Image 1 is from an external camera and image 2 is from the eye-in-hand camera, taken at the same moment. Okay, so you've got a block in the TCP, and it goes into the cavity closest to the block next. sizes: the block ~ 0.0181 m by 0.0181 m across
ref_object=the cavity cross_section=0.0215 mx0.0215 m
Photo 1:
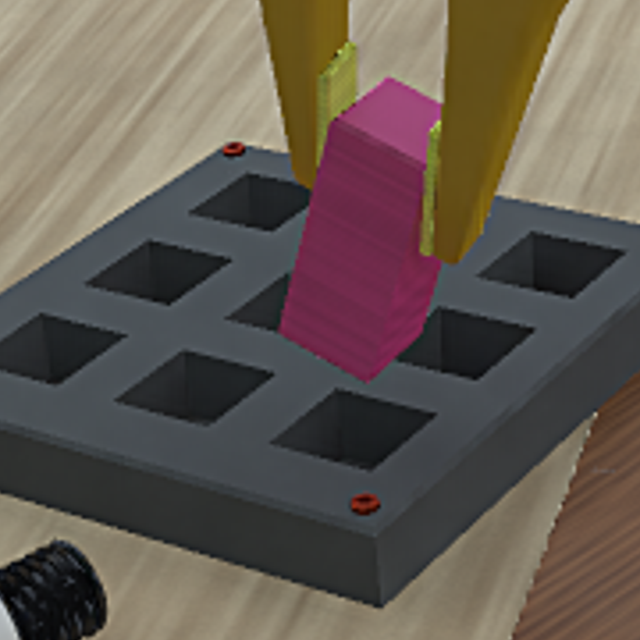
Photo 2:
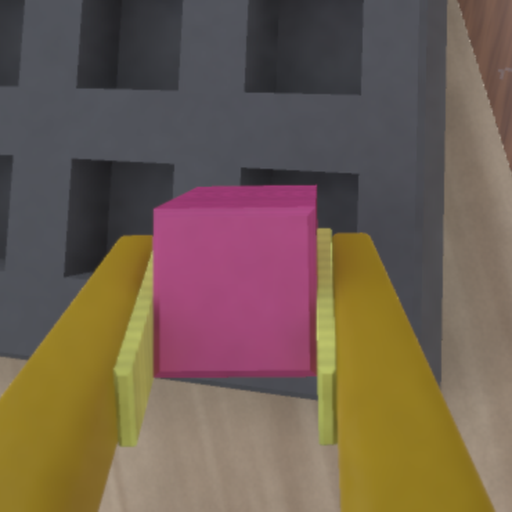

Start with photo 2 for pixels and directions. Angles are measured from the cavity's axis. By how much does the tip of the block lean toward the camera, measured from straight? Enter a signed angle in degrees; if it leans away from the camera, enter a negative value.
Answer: -19°

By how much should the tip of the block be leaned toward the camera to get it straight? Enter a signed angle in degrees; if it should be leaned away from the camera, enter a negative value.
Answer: 19°

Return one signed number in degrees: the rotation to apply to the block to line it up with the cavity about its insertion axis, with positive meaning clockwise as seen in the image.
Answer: 3

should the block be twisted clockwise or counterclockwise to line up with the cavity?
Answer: clockwise

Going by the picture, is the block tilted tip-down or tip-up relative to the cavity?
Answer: tip-up

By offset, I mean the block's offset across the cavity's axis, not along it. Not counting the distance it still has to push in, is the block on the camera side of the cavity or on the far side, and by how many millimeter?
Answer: On the camera side, 0.9 mm.
